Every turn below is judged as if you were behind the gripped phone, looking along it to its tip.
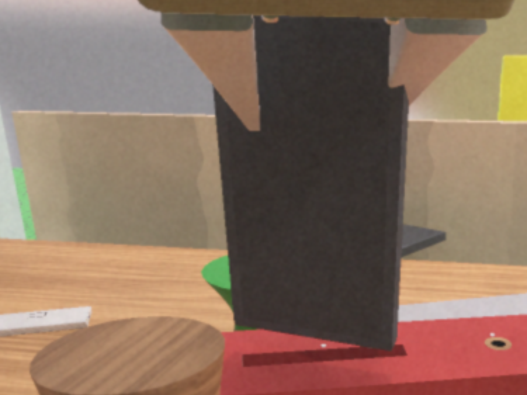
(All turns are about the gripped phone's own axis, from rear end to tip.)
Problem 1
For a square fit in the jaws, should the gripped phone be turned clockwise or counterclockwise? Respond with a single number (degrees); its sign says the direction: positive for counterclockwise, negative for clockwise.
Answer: 25
